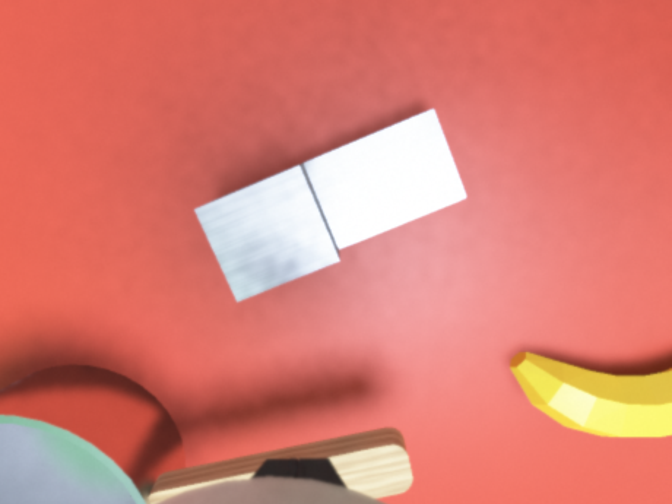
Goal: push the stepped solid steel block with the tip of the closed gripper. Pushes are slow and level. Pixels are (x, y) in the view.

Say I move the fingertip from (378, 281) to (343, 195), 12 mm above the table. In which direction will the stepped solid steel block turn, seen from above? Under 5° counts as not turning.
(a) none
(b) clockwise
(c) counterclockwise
c

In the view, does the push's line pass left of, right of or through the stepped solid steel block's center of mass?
Right of it

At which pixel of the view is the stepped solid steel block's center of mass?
(312, 210)

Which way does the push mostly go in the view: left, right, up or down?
up
